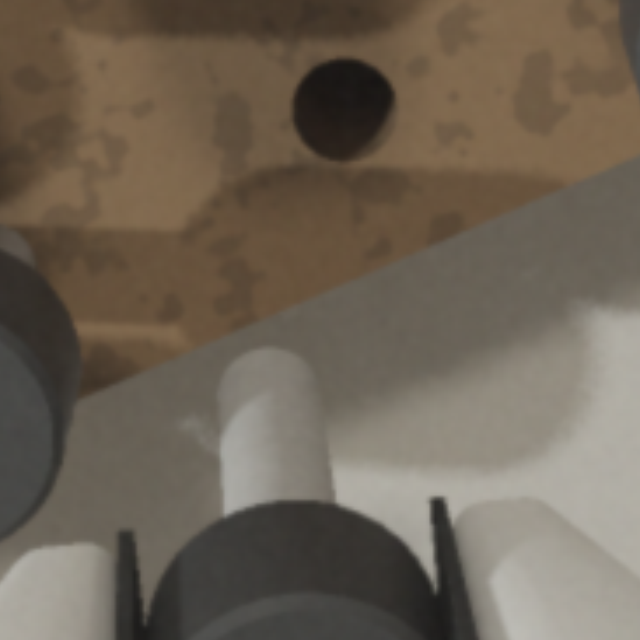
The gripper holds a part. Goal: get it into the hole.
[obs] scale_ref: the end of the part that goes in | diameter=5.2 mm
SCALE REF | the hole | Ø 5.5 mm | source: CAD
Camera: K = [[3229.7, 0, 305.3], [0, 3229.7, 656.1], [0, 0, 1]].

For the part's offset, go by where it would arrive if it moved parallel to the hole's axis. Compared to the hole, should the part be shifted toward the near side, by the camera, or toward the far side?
Toward the near side, 12 mm.
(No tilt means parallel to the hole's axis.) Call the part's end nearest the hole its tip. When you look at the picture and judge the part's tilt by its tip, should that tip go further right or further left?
The tip should go further right.
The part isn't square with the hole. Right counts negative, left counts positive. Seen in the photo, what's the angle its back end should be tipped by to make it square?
3°
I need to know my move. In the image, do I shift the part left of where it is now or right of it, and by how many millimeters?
Right of it, 3 mm
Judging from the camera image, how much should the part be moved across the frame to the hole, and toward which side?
3 mm toward the right
